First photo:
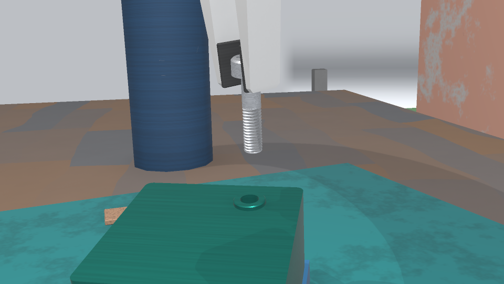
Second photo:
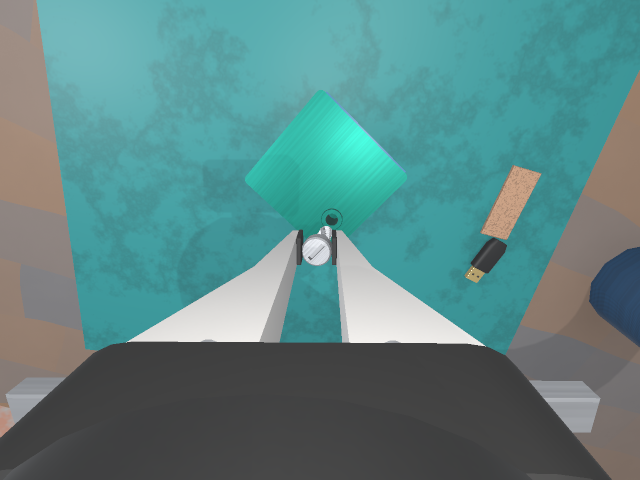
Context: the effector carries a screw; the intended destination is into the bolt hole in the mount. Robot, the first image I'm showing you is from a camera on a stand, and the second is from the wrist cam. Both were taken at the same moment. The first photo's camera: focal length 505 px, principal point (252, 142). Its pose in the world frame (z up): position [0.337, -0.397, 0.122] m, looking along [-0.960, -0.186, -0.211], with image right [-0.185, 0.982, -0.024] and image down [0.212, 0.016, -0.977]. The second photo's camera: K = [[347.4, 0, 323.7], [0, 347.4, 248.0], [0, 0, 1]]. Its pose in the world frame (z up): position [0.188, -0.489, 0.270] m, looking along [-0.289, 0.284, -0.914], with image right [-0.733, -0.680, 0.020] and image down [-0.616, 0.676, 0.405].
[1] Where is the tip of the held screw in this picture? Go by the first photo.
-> (253, 150)
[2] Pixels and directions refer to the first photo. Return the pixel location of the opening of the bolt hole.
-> (249, 198)
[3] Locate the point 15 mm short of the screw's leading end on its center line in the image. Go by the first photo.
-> (251, 116)
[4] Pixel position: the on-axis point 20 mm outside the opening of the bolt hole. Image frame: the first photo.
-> (246, 157)
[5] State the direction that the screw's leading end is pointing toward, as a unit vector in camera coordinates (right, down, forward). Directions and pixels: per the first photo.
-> [0.03, 0.92, 0.39]
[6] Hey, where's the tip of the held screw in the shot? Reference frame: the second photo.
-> (326, 231)
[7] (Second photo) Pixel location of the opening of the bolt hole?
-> (331, 219)
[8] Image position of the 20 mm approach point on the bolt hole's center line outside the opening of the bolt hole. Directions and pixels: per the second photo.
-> (329, 226)
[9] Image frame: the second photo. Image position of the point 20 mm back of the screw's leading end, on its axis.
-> (321, 241)
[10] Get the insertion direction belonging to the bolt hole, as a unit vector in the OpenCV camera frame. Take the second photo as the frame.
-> [0.10, -0.30, 0.95]
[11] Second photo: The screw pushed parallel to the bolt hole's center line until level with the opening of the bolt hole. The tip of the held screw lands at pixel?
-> (329, 223)
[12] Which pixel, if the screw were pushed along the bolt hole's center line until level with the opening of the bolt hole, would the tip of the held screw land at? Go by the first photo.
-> (255, 198)
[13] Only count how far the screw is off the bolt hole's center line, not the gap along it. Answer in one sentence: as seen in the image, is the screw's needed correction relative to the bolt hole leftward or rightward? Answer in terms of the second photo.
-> Its needed correction is rightward.
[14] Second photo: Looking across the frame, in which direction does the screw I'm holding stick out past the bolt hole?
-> To the left.
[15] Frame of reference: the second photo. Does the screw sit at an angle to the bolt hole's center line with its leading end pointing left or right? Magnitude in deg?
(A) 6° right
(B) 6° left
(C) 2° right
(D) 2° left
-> C
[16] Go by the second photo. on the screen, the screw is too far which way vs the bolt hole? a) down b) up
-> a
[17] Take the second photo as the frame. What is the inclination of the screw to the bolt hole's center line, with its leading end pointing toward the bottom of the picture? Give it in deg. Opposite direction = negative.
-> 0
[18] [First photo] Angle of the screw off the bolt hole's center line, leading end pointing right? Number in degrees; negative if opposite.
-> -1
